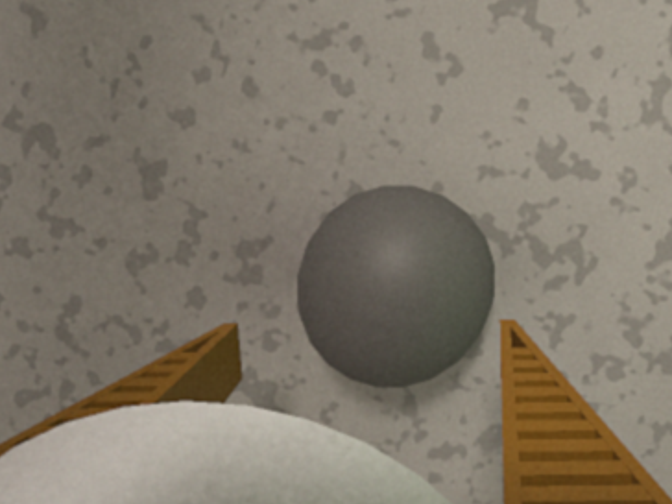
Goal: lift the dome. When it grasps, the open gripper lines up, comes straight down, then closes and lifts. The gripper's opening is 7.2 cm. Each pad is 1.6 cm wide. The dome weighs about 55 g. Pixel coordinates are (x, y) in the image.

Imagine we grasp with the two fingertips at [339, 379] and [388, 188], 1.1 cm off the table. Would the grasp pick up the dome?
Yes
